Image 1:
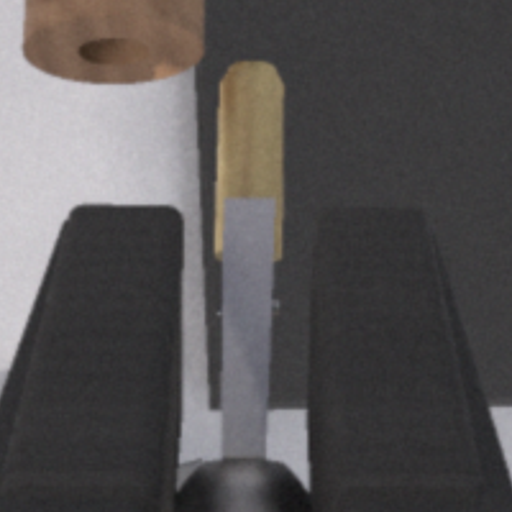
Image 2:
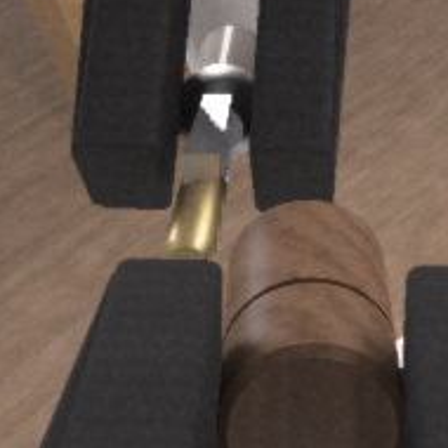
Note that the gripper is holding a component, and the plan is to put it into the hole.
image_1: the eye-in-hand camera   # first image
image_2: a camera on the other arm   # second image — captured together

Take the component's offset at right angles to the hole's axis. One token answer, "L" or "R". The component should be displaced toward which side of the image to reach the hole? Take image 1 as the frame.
L
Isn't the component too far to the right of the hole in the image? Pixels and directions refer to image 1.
Yes
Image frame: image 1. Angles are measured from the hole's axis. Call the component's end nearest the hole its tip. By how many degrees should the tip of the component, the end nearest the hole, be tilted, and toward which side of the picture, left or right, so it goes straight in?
3° to the left
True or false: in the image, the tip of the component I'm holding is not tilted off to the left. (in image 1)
True
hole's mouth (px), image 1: [113, 52]
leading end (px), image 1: [252, 69]
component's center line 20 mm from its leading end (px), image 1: [246, 311]
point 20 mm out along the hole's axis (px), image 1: [108, 292]
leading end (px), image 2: [186, 264]
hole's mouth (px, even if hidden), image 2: [306, 271]
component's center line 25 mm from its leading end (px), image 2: [212, 151]
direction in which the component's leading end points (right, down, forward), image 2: [0.01, 0.26, -0.97]
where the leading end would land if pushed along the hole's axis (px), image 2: [185, 274]
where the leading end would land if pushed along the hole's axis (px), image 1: [251, 49]
